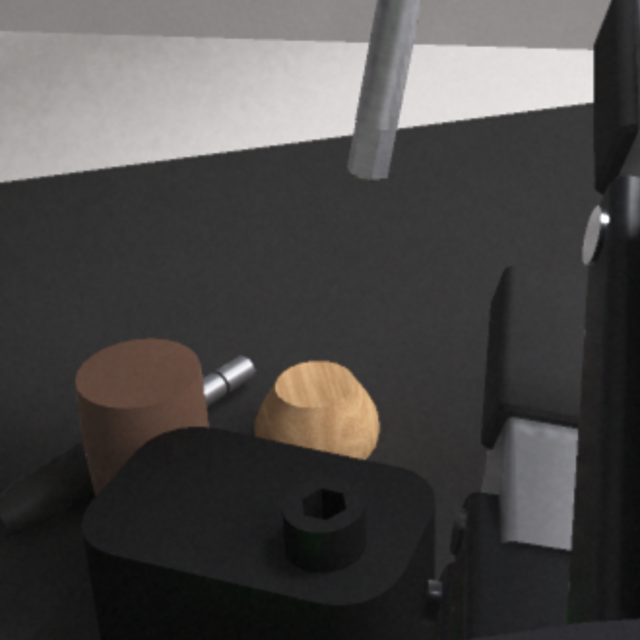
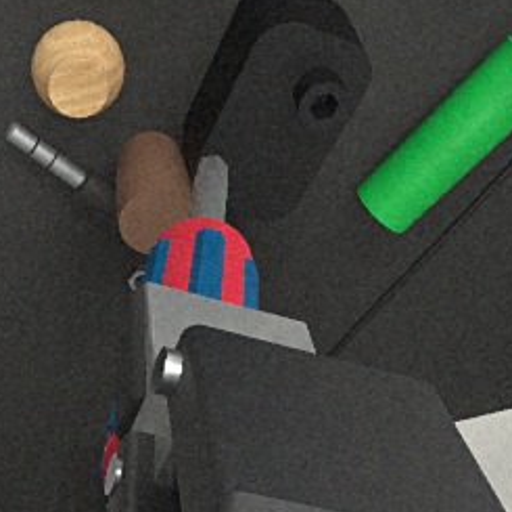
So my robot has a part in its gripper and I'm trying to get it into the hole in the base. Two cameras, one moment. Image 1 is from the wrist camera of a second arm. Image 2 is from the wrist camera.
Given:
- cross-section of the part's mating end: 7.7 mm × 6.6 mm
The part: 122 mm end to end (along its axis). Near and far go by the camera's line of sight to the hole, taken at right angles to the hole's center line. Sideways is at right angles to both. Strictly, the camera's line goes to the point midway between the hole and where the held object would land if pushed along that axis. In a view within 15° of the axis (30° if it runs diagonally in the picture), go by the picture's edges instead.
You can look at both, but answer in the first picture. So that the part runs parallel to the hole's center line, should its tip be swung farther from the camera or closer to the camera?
Farther
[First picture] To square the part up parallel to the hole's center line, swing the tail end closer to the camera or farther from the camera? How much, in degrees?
Closer, 9°
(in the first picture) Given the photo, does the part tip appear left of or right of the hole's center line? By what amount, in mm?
Right, 9.3 mm
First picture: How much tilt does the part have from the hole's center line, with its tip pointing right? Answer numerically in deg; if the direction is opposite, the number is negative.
-11
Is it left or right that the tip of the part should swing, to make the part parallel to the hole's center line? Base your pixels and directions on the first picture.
Right
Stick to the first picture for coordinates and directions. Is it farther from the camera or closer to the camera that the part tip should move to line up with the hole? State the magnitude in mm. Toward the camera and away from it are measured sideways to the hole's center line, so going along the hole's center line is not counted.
Closer, 36.3 mm
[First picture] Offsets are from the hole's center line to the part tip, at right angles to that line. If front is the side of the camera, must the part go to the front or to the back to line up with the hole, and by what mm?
To the front, 36.3 mm.
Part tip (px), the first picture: (366, 175)
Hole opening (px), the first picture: (324, 504)
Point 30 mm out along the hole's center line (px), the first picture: (317, 362)
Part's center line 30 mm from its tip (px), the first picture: (396, 15)
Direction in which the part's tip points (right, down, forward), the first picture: [-0.23, 0.93, 0.29]
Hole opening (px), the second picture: (324, 106)
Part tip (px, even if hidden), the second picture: (212, 169)
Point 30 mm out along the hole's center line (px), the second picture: (346, 162)
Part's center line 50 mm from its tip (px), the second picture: (201, 257)
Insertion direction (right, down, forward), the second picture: [-0.04, -0.72, 0.70]
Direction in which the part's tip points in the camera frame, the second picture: [0.12, -0.57, 0.81]
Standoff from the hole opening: 45.4 mm
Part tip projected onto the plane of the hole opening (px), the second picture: (194, 81)
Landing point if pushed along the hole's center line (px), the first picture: (371, 377)
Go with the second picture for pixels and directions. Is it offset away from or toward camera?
Toward
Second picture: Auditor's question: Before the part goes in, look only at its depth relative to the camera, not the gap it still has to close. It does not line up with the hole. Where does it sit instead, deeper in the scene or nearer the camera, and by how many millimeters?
Nearer the camera, 20.9 mm
